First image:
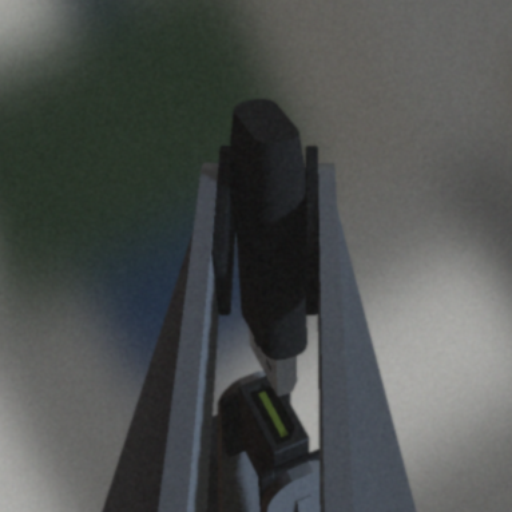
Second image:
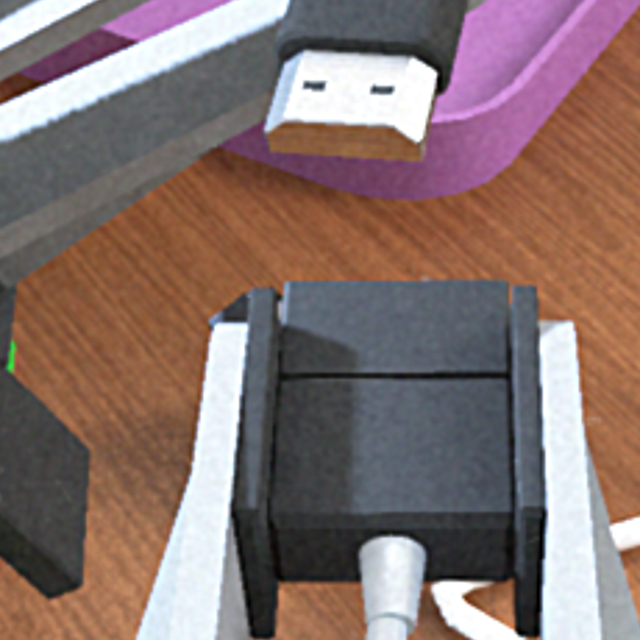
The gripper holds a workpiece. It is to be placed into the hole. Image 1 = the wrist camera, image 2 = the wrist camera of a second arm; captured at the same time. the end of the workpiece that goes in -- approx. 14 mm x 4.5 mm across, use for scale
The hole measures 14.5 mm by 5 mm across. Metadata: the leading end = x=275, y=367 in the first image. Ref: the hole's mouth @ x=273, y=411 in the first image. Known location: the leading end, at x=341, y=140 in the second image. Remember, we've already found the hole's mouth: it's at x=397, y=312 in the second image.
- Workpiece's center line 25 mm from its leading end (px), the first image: x=270, y=256
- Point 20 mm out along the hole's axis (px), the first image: x=270, y=351
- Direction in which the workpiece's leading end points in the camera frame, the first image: [0.02, 0.82, 0.57]
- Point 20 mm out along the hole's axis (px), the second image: x=401, y=145
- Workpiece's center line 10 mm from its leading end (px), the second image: x=362, y=62
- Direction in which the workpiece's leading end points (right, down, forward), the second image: [-0.17, 0.79, -0.58]
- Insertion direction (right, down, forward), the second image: [-0.01, 0.76, -0.65]
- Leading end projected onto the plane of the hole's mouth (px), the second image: x=332, y=325
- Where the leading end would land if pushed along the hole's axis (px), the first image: x=277, y=435
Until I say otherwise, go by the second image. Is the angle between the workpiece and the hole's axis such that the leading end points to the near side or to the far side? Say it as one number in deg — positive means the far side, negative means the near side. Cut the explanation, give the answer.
4
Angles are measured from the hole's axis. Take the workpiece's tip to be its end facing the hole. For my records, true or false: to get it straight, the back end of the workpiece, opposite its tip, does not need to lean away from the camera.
False
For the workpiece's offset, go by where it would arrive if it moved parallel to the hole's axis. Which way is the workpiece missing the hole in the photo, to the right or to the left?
It's missing it to the left.
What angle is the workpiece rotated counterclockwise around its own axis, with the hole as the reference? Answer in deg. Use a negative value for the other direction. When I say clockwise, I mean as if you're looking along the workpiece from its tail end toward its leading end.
-3
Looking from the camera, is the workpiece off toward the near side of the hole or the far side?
Far side
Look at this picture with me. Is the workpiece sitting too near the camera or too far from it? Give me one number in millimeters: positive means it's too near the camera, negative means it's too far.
-1.8 mm
